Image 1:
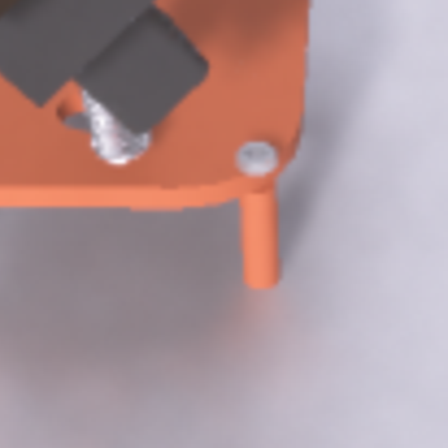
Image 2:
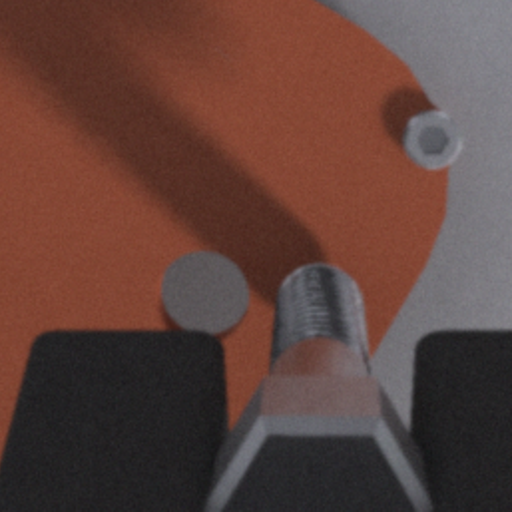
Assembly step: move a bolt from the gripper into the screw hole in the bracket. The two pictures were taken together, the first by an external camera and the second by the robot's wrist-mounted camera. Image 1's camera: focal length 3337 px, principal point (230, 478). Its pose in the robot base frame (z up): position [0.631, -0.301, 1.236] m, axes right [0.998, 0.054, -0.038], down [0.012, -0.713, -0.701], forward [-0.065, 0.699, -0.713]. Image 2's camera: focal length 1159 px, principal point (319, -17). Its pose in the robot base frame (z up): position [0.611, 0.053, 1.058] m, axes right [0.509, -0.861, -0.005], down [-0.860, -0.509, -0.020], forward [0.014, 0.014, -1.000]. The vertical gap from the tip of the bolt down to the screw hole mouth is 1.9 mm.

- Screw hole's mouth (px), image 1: (88, 110)
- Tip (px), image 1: (122, 143)
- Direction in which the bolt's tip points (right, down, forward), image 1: [0.13, 0.66, 0.74]
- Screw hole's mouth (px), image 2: (202, 297)
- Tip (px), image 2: (319, 303)
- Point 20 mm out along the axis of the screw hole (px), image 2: (174, 365)
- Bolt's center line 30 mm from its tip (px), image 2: (319, 472)
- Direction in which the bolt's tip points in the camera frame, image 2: [0.00, -0.09, 1.00]
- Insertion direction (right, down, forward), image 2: [0.00, 0.02, 1.00]
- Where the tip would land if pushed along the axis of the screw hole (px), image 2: (319, 298)
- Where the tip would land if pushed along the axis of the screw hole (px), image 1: (123, 154)
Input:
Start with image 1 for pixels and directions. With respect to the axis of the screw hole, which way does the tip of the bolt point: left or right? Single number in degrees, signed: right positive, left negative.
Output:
5
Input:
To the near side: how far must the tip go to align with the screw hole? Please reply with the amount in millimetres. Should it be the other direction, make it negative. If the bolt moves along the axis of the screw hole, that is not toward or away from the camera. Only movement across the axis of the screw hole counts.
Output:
-10
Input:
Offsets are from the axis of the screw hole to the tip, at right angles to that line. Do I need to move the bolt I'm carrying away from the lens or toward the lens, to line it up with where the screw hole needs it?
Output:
I need to move it away from the lens.
